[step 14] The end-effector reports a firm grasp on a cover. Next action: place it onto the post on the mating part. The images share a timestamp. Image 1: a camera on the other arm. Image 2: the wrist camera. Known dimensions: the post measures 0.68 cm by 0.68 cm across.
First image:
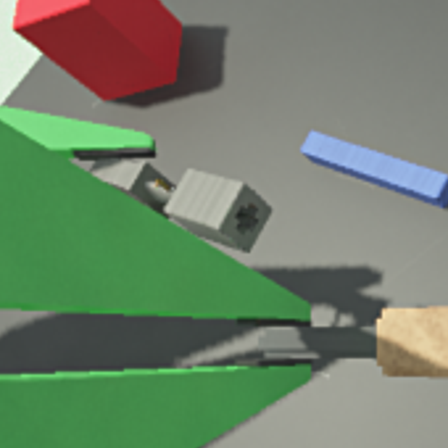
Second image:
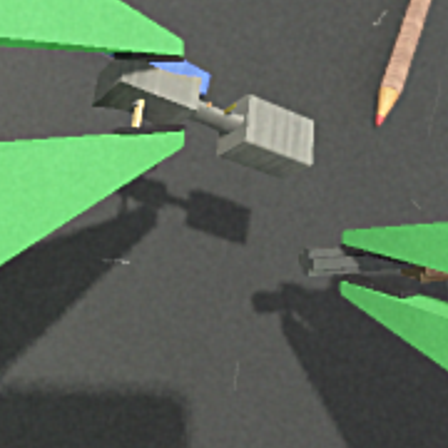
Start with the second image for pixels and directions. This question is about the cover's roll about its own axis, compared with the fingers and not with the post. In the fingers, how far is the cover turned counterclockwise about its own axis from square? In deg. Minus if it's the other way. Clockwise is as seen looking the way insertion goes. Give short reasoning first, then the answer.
Across its leading end, its midline runs from (296, 173) to (299, 128)
Square in the fingers, that would run from (290, 174) to (305, 126)
So it's rolled about 23° counterclockwise
Answer: 23
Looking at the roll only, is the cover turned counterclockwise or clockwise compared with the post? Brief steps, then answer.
Across its leading end, its midline runs from (296, 173) to (299, 128)
Matched to the post, that would run from (290, 174) to (305, 126)
So it's rolled about 23° counterclockwise
Answer: counterclockwise
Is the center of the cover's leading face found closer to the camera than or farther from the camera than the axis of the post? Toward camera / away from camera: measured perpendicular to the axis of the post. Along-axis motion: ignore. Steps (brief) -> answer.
The second image: leading end at (297, 150), post at (305, 261)
The first image: leading end at (247, 219), post at (268, 342)
Let g be the gap along the axis, d the offset away from the second image's camera, and s the offset downward in the second image
s ≈ -28.1 mm
In the second image it looks -0.7 mm out along the axis: 0.84 g + 0.55 d + 0.05 s = -0.7
In the first image it looks 5.0 mm out along the axis: 0.73 g - 0.68 d + 0.11 s = 5.0
Solving: g = 5.1 mm, d = -6.5 mm
Answer: closer
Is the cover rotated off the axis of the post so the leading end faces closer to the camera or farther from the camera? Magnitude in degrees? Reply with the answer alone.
3° farther
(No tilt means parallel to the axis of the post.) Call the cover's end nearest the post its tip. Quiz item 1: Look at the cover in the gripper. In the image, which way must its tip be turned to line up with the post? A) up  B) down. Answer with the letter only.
A
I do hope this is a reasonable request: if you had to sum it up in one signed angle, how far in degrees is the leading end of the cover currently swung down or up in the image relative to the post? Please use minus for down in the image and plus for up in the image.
-17°
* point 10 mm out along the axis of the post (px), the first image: (238, 342)
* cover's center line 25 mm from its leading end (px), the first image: (179, 198)
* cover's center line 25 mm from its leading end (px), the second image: (214, 118)
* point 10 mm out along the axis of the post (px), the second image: (272, 264)
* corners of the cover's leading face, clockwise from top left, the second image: (283, 136), (314, 119), (312, 166), (281, 180)
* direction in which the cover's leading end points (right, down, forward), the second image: [0.85, 0.34, 0.41]
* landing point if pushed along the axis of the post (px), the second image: (314, 150)
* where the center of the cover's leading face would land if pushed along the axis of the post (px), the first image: (262, 216)
